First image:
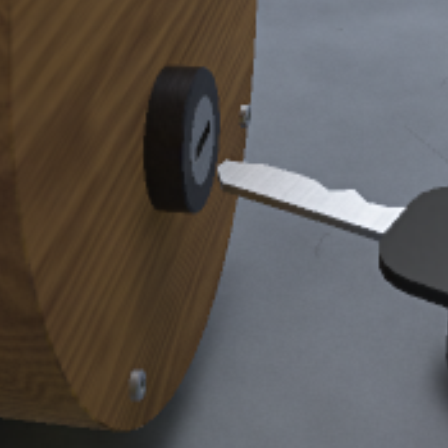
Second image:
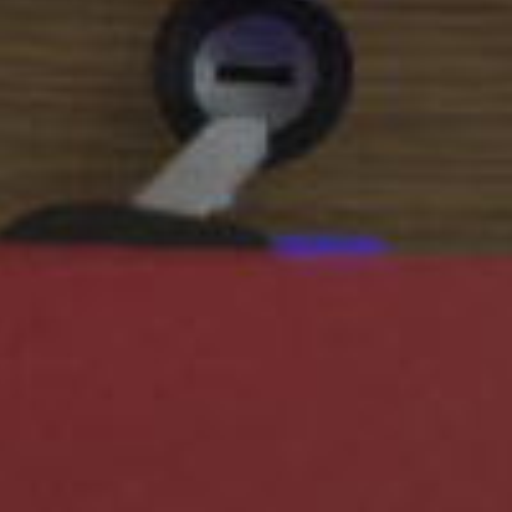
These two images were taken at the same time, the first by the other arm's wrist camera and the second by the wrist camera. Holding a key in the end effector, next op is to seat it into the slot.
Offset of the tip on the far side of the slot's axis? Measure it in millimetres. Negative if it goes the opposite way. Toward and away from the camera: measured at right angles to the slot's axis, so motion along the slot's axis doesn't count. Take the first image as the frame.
3.2
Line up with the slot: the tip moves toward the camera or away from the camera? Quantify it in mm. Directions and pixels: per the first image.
toward, 3.2 mm
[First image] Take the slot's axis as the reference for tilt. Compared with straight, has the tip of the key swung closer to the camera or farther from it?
farther
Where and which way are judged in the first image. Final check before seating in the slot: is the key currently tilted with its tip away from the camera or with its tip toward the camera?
It is tilted with its tip 17° away from the camera.
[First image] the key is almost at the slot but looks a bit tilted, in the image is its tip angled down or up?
its tip is angled up.
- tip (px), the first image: (221, 168)
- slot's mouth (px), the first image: (202, 140)
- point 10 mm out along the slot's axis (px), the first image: (261, 144)
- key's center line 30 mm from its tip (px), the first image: (381, 218)
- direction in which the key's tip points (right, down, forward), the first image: [-0.86, -0.36, 0.36]
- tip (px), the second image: (254, 125)
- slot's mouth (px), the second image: (254, 75)
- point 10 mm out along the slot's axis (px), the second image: (262, 100)
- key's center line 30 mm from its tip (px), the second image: (177, 214)
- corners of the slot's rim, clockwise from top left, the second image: (215, 64), (294, 66), (292, 86), (214, 83)
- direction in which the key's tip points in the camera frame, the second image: [0.33, -0.31, 0.89]
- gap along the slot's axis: 2.8 mm
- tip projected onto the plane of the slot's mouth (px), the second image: (252, 118)
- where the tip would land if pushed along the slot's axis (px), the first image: (205, 167)
